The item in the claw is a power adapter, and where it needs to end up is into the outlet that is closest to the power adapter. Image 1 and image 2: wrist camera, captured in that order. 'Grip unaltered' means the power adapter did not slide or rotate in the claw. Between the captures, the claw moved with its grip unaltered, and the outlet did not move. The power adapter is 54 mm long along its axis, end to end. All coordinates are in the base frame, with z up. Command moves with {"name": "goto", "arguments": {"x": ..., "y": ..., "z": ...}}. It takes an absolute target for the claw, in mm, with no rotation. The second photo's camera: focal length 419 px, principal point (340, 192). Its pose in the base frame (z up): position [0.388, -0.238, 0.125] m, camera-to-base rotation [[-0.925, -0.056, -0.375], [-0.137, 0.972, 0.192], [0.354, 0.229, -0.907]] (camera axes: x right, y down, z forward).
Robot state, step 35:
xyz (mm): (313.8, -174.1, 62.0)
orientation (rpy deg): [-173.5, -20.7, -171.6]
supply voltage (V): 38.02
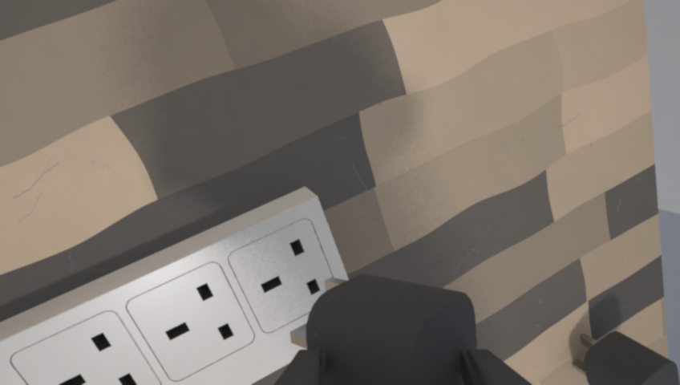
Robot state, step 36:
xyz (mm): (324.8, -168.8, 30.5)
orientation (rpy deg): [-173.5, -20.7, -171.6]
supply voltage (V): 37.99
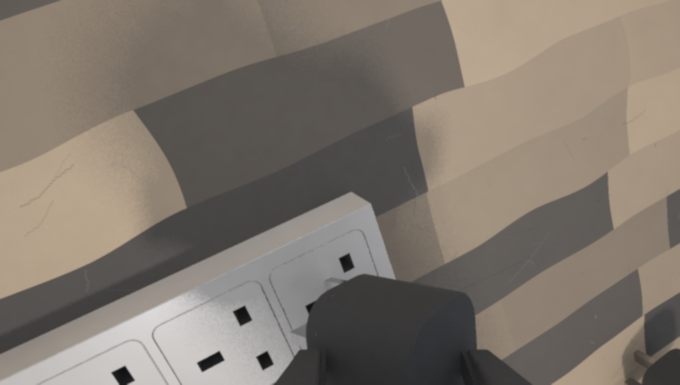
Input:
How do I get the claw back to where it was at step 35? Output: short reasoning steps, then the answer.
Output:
Now at (324.8, -168.8, 30.5)
Move by (-11.0, -5.3, 31.5)
x: 324.8 - 11.0 = 313.8
y: -168.8 - 5.3 = -174.1
z: 30.5 + 31.5 = 62.0
=> {"name": "goto", "arguments": {"x": 313.8, "y": -174.1, "z": 62.0}}
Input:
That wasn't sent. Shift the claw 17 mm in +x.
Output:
{"name": "goto", "arguments": {"x": 341.8, "y": -168.8, "z": 30.5}}
